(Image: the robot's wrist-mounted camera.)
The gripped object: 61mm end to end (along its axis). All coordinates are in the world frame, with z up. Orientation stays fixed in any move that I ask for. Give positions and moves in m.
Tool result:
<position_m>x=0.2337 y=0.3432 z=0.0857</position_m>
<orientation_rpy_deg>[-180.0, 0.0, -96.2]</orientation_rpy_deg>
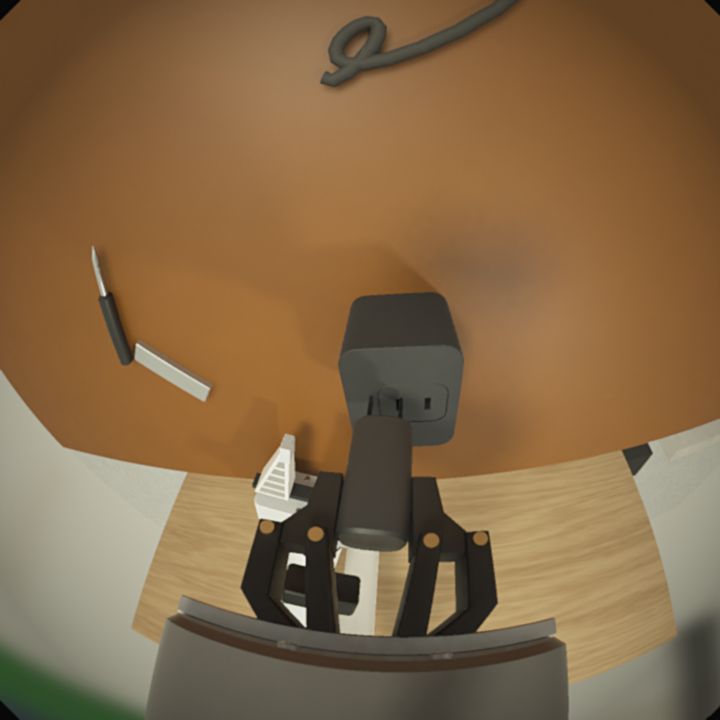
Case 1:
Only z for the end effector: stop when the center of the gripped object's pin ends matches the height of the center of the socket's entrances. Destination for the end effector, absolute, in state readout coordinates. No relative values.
x=0.2337 y=0.3432 z=0.0838

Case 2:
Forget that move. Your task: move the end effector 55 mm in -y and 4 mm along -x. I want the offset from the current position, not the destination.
x=-0.0040 y=-0.0550 z=0.0000

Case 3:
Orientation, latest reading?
[-180.0, 0.0, -96.2]
